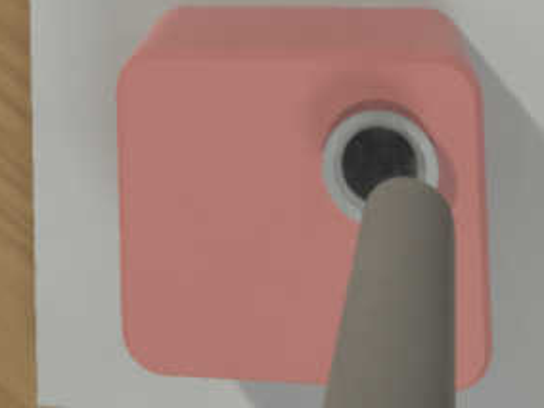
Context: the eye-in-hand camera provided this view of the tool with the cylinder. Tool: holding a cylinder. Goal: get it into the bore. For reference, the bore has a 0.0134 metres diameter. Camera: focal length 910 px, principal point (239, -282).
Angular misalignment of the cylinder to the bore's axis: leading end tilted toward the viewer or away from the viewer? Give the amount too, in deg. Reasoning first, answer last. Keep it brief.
If it were straight, the cylinder would be seen about 27° from end-on
It's seen about 25° from end-on
Its back end leans 27 - 25 = 2° toward the viewer, so its leading end points away from the viewer
=> away, 2°
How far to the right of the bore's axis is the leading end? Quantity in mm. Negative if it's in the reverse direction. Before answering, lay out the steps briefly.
Leading end at (408, 221), bore at (379, 169)
Gap along the axis ≈ 24.8 mm
Pushed straight in, it lands at (400, 147)
Its miss has a component of 22.4 px to the right
Scale that way ≈ 5.86 px/mm
Offset = 22.4 / 5.86 = 3.8 mm
=> 3.8
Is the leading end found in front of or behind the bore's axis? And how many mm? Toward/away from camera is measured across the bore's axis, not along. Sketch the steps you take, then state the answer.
Leading end at (408, 221), bore at (379, 169)
Gap along the axis ≈ 24.8 mm
Pushed straight in, it lands at (400, 147)
Its miss has a component of 21.1 px toward the viewer
Scale that way ≈ 5.93 px/mm
Offset = 21.1 / 5.93 = 3.6 mm
=> in front, 3.6 mm
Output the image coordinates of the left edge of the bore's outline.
(340, 170)
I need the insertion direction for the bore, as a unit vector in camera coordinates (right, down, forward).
[0.13, 0.04, 0.99]
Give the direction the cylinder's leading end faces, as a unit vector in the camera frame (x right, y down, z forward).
[0.23, 0.07, 0.97]
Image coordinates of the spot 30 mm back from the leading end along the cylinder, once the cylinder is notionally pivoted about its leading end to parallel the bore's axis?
(424, 357)
